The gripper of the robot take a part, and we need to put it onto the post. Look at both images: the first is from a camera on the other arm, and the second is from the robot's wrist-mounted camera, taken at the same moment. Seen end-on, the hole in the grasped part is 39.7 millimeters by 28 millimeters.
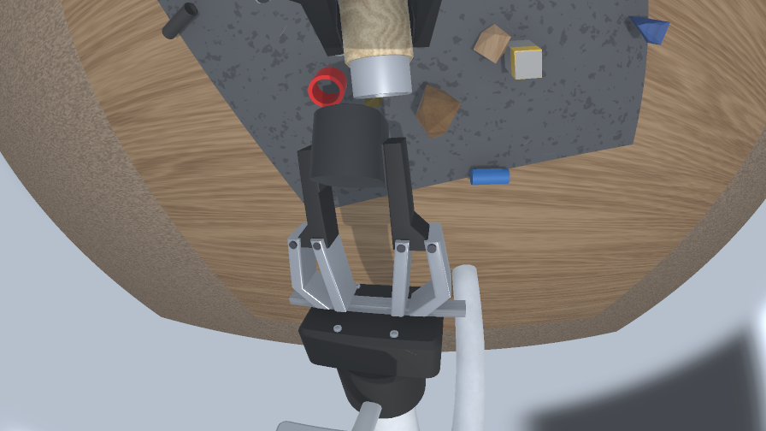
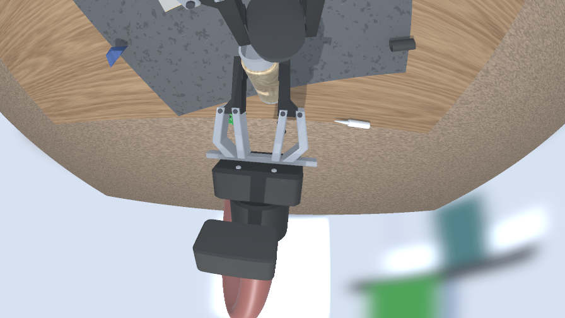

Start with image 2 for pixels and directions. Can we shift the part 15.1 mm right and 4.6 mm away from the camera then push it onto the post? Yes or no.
No. That move goes the wrong way. Tilt the part's rear end 23° away from the camera, pivoting on its leading end. Roll it 11° clockwise, as seen from its rear end. Move the part 15.1 mm left and 4.6 mm away from the camera. Then guide it straight on.

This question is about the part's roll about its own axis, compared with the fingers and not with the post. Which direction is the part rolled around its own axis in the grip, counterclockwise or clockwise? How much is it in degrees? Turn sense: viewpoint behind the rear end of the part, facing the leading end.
0°
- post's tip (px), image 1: (382, 95)
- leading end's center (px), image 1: (352, 120)
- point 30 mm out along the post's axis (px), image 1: (388, 155)
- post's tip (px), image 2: (256, 40)
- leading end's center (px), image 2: (275, 33)
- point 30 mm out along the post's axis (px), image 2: (249, 18)
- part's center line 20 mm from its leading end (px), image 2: (275, 27)
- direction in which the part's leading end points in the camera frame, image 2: [-0.01, -0.38, 0.92]
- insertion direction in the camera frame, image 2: [0.07, 0.00, 1.00]
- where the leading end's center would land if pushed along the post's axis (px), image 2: (277, 41)
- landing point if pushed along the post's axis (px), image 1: (350, 98)
